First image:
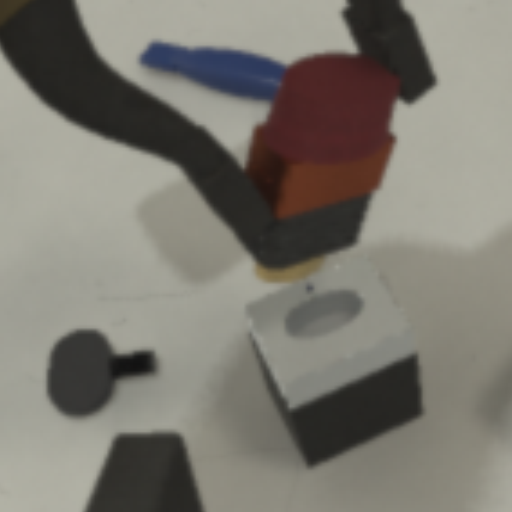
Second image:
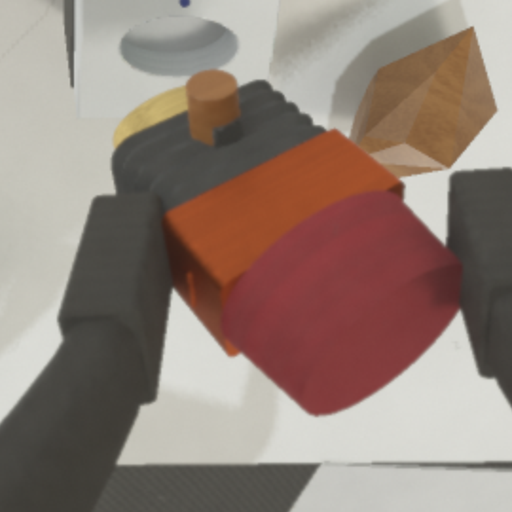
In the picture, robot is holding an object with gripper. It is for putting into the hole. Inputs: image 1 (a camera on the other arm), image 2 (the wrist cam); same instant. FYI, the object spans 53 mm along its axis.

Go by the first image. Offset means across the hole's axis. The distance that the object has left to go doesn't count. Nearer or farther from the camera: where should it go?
farther

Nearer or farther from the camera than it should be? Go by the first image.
nearer
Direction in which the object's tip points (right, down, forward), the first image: [-0.33, 0.69, 0.65]
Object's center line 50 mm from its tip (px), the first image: x=340, y=88

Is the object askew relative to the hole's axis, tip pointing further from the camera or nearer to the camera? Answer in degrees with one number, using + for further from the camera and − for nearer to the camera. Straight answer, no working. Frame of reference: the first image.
-5

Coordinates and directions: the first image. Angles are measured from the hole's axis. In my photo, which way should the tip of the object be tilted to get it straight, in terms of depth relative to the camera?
Away from the camera
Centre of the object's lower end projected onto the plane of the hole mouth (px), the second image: x=147, y=48
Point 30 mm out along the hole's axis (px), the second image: x=212, y=140
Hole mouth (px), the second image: x=180, y=47
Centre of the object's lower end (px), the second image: x=166, y=116
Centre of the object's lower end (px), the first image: x=289, y=266
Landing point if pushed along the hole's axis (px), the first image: x=303, y=322
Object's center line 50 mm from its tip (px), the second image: x=376, y=324
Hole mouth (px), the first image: x=324, y=313

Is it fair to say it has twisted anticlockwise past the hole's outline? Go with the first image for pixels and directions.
Yes

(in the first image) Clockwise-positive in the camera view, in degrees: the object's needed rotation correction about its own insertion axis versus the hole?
12°

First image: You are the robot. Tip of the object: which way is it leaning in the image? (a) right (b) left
b

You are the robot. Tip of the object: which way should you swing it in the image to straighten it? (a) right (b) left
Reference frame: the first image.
a

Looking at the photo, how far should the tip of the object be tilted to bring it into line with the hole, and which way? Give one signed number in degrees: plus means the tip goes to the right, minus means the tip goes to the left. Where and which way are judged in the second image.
20°

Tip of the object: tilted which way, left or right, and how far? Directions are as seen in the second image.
20° to the left

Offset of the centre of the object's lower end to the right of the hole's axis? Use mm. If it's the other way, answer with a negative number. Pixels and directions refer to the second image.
-6
